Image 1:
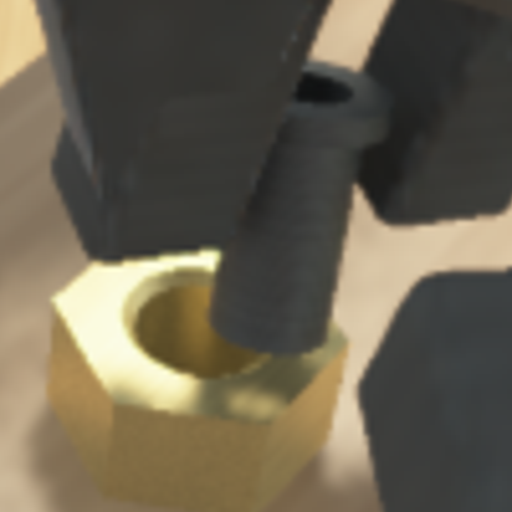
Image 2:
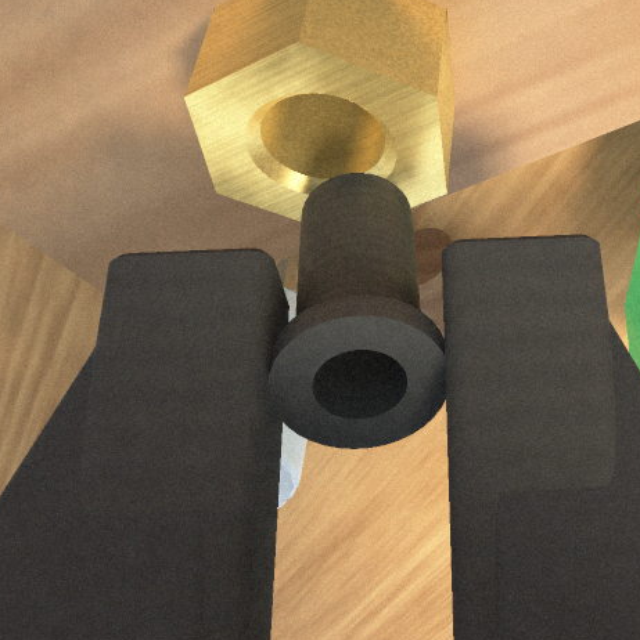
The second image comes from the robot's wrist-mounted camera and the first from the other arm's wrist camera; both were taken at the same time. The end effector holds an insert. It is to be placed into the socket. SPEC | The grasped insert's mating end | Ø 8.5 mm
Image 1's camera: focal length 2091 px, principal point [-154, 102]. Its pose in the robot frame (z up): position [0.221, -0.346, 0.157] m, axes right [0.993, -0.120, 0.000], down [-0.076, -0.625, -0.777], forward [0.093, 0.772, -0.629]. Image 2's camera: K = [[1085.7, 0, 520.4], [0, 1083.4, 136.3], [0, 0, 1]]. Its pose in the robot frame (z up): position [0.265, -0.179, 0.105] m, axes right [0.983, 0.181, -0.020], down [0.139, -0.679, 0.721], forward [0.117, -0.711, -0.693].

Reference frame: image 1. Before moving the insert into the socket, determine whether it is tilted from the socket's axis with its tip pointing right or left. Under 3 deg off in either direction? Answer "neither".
neither
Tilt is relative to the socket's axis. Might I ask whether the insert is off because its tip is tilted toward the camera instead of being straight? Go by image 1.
Yes
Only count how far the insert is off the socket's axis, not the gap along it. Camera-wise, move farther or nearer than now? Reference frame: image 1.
Farther
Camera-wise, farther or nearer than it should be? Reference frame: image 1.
Nearer
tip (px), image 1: [267, 325]
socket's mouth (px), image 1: [200, 321]
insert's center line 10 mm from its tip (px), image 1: [289, 197]
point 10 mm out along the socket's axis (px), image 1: [216, 219]
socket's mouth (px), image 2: [321, 147]
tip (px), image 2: [356, 218]
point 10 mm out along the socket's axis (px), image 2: [300, 250]
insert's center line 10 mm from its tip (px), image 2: [358, 301]
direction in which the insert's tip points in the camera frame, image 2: [-0.14, -0.52, 0.84]
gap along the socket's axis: 3 mm
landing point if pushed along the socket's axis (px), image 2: [361, 187]
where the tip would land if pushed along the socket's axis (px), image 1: [261, 357]
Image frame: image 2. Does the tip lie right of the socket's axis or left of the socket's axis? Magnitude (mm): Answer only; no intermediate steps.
4 mm right
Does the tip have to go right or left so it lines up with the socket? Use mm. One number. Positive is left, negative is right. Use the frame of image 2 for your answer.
+4
